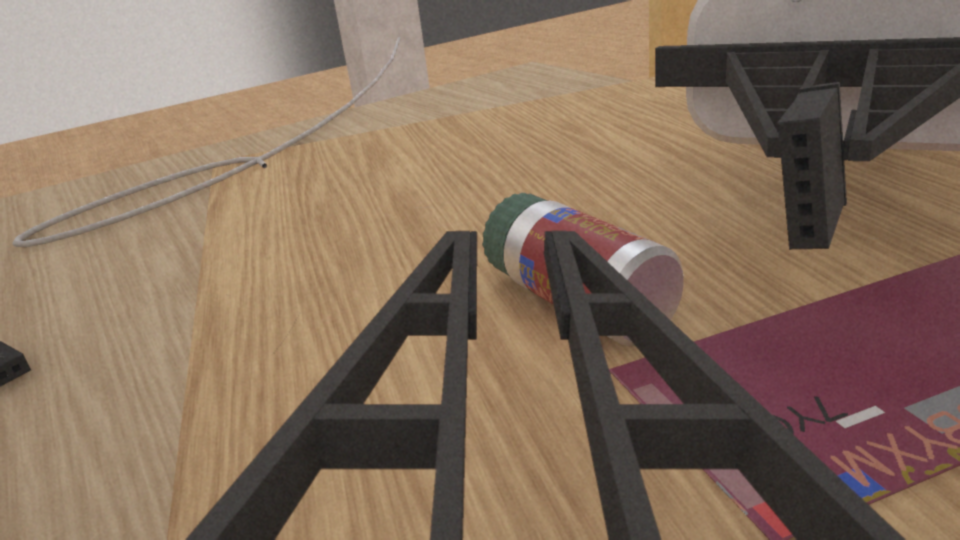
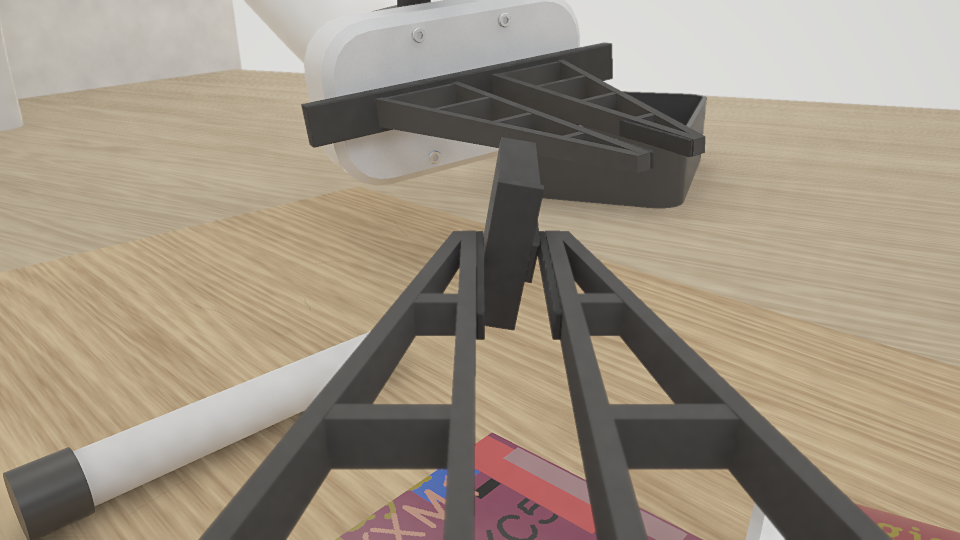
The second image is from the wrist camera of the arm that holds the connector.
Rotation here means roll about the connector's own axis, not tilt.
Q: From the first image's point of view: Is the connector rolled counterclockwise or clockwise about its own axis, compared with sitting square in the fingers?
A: counterclockwise

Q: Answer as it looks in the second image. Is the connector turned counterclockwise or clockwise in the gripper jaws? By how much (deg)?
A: clockwise, 9°

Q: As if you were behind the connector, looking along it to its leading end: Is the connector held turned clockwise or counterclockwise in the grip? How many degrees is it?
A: clockwise, 9°

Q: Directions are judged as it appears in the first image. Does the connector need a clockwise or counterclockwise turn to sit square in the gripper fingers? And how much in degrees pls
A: clockwise, 9°
